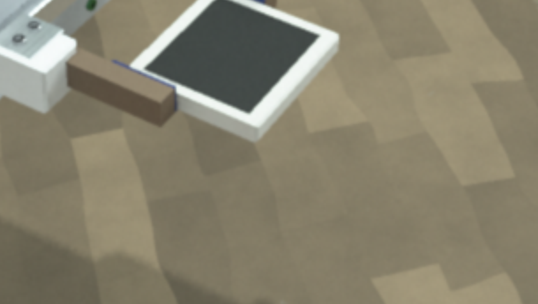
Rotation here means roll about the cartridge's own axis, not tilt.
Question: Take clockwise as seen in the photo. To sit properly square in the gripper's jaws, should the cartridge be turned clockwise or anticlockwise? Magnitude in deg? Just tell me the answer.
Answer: 0 degrees
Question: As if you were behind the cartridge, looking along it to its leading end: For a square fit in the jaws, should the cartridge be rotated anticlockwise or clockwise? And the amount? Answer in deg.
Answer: 0 degrees
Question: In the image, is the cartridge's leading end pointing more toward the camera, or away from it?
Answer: Toward
